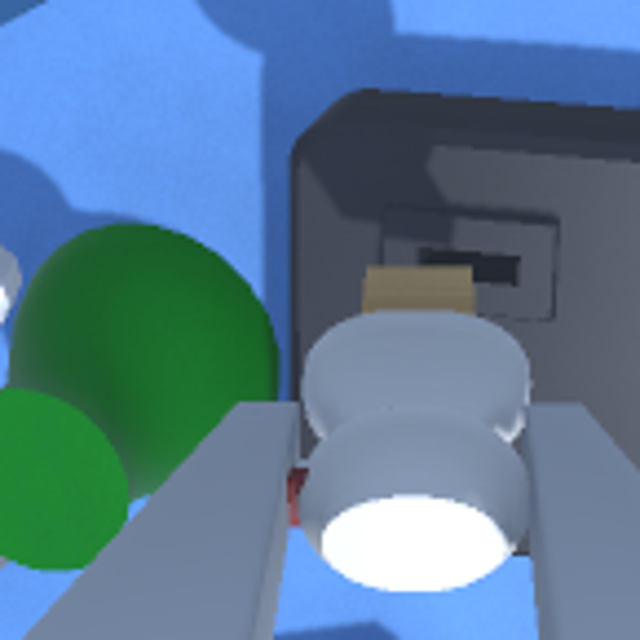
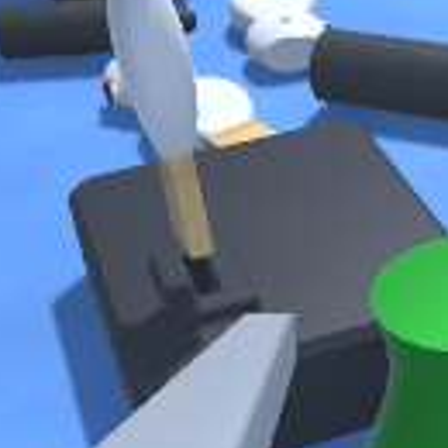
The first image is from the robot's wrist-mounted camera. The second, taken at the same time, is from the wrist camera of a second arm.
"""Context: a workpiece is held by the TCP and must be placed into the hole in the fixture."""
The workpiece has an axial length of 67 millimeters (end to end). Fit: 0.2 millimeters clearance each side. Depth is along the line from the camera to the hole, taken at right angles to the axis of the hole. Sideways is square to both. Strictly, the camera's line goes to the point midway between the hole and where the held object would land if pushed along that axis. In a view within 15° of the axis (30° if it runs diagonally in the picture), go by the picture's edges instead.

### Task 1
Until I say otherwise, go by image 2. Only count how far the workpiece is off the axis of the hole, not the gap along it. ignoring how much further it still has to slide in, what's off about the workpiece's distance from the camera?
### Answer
it's too close

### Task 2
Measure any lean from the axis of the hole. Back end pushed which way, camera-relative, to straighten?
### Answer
Toward the camera.

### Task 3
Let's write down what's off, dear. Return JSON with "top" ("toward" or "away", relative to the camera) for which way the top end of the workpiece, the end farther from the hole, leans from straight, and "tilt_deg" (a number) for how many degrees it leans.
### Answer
{"top": "away", "tilt_deg": 11}
